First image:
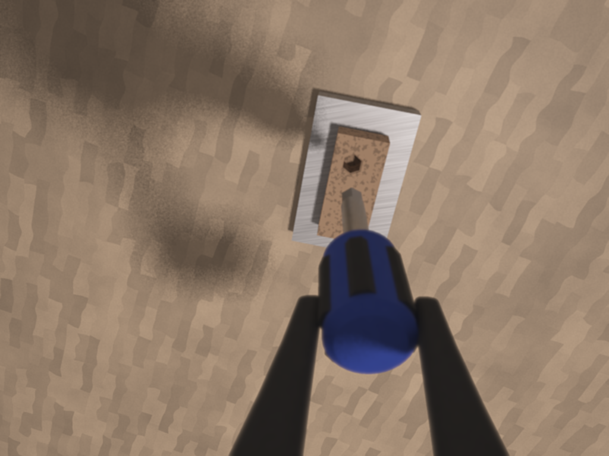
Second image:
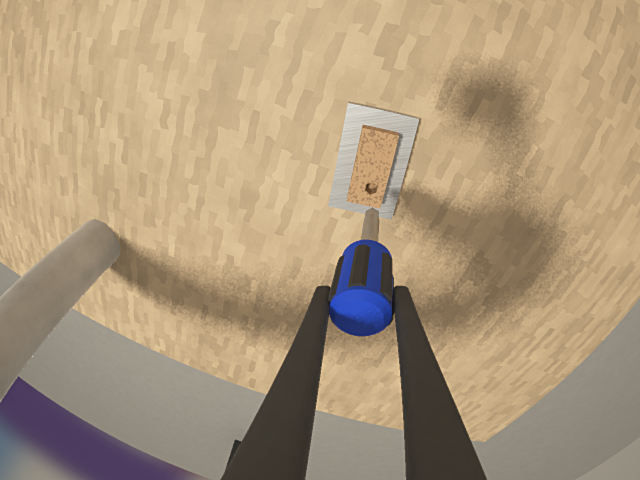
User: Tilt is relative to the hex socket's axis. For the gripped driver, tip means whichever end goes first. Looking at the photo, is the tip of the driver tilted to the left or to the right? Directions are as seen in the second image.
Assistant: To the right.

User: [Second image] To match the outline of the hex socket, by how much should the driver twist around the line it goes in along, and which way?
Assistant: Clockwise, 13°.

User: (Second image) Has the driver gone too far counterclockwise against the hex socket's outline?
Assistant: Yes

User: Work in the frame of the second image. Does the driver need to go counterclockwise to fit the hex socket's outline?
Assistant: No
